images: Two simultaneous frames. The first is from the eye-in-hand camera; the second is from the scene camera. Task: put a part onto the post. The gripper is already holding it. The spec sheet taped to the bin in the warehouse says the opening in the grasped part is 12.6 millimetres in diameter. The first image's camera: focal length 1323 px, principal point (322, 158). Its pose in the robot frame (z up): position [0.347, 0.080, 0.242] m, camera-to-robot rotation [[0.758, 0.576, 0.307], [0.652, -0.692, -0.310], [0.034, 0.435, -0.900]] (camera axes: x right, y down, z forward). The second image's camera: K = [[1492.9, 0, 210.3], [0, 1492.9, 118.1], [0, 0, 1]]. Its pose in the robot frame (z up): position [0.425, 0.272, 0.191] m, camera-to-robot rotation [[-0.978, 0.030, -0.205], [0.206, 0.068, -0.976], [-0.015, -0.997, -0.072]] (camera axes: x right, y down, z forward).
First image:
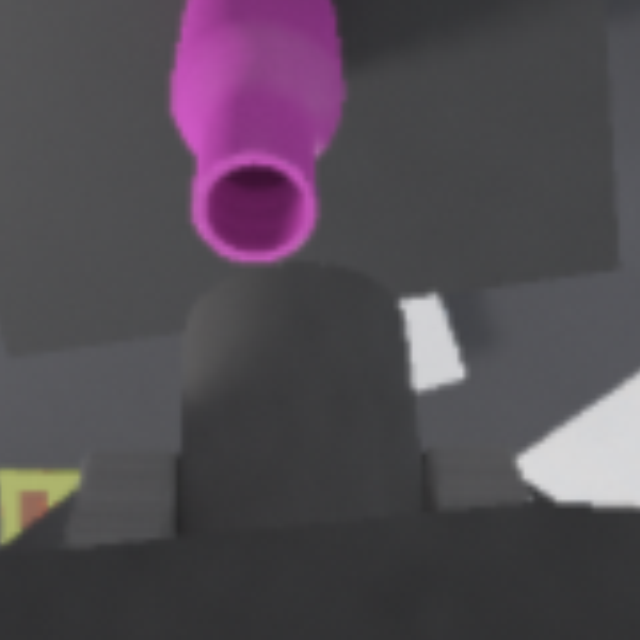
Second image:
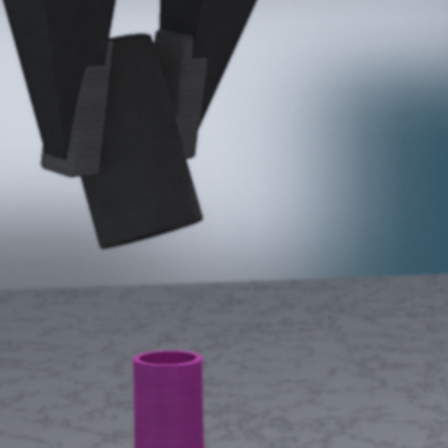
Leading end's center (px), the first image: (296, 331)
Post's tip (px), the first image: (255, 209)
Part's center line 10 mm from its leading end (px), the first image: (300, 440)
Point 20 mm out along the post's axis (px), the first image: (252, 328)
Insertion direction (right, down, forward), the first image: [-0.03, -0.43, 0.90]
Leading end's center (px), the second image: (152, 234)
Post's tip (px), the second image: (167, 357)
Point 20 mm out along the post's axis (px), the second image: (165, 236)
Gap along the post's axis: 21 mm
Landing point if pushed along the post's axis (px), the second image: (154, 362)
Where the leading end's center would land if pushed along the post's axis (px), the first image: (293, 207)
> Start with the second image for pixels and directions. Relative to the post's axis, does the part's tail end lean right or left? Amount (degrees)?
Left, 15 degrees
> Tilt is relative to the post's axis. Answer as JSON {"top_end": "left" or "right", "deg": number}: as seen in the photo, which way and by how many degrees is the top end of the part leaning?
{"top_end": "left", "deg": 15}
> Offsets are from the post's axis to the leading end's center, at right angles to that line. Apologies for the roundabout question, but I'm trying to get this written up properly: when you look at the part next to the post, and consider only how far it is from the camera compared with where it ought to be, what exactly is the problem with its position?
It's too close to the camera
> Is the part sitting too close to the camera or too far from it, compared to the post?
Too close
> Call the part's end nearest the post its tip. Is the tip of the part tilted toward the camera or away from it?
toward
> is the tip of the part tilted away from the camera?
no
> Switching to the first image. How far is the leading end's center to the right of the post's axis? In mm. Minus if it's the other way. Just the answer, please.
3
